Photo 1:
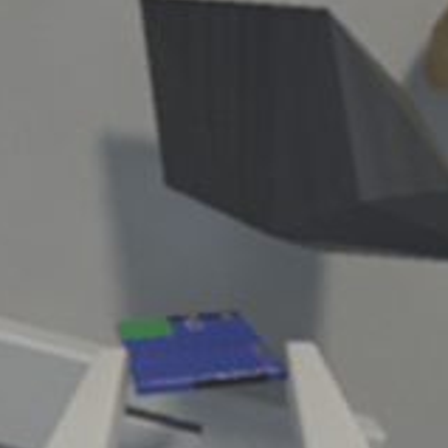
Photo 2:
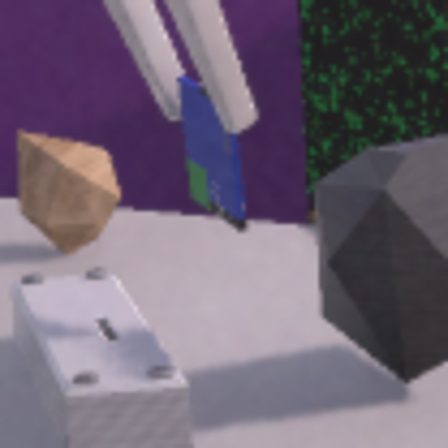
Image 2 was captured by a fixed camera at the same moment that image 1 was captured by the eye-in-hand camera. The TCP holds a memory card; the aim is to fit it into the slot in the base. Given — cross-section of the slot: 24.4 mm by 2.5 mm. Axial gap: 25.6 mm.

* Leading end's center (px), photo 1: (177, 320)
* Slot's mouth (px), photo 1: (152, 418)
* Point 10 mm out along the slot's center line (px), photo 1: (148, 431)
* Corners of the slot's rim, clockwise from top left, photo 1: (103, 400), (202, 426), (199, 436), (101, 410)
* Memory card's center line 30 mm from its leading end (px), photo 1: (211, 377)
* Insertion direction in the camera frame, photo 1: [0.00, -0.14, 0.99]
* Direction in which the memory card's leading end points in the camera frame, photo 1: [-0.22, -0.29, 0.93]
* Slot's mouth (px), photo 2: (107, 328)
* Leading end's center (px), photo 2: (219, 213)
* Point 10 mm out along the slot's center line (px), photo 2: (104, 287)
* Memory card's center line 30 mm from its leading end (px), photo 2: (206, 99)
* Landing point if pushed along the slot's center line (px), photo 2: (225, 318)
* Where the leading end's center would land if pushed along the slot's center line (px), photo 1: (182, 304)
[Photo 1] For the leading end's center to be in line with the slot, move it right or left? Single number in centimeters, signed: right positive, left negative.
-0.74
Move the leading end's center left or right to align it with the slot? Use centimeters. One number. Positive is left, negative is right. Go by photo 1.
0.74
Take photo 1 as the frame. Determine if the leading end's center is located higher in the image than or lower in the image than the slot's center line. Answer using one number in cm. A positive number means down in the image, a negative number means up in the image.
-2.77
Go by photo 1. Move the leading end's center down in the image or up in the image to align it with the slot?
Down
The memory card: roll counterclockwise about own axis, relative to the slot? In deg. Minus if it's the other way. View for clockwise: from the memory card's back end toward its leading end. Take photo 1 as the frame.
17.7
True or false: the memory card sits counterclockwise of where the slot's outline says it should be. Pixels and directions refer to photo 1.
True.
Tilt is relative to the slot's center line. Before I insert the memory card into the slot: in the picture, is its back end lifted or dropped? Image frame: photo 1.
Dropped
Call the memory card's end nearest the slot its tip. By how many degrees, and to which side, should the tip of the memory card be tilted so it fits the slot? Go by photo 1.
12.4° to the right
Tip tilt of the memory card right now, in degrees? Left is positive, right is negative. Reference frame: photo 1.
+12.4°
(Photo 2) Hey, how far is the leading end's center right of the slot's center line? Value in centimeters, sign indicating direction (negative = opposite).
2.83
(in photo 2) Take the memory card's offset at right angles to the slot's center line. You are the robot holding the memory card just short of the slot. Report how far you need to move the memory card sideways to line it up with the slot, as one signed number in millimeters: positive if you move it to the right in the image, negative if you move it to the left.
-28.3 mm
